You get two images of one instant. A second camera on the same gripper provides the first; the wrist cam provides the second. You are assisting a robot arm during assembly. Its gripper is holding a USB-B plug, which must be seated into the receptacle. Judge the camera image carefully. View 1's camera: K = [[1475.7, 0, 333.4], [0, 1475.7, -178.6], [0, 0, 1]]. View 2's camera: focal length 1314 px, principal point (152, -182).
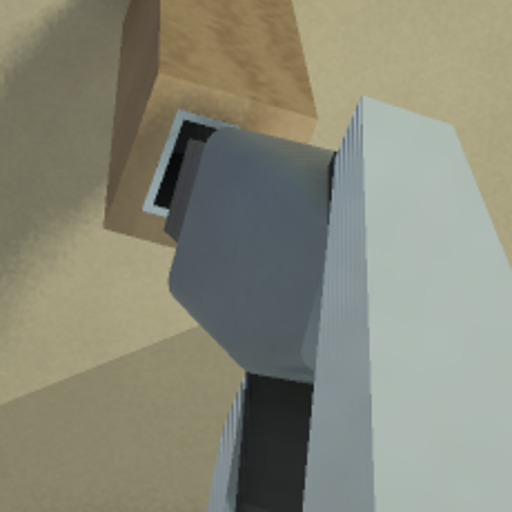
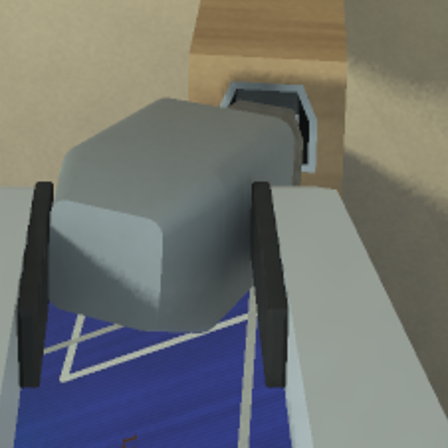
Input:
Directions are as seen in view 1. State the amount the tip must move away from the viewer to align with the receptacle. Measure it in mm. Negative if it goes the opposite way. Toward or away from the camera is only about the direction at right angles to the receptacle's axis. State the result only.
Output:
0
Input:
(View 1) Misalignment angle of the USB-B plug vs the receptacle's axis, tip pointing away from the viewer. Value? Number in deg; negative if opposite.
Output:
13
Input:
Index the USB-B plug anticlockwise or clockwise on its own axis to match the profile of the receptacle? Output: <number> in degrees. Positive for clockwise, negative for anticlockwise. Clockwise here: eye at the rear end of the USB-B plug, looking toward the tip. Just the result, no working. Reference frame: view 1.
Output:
0
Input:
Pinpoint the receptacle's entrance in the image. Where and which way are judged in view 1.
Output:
(210, 174)
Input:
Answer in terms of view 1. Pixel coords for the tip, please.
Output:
(214, 192)
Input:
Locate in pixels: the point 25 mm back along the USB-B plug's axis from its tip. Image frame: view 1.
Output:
(318, 266)
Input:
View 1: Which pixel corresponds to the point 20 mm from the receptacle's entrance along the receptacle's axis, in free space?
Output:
(216, 293)
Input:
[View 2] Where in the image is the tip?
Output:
(264, 140)
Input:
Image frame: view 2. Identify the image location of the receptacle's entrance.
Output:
(265, 126)
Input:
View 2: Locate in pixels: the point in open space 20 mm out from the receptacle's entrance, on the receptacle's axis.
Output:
(258, 235)
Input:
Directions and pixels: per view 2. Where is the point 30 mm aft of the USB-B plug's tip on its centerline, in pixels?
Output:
(132, 242)
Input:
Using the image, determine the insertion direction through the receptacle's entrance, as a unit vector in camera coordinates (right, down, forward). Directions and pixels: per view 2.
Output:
[0.12, -0.24, 0.96]
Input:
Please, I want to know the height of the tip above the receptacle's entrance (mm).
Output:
3 mm
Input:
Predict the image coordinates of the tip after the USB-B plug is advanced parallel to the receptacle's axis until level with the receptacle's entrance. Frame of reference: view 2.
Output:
(265, 124)
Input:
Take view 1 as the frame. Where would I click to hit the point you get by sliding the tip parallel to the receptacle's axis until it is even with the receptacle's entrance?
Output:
(213, 174)
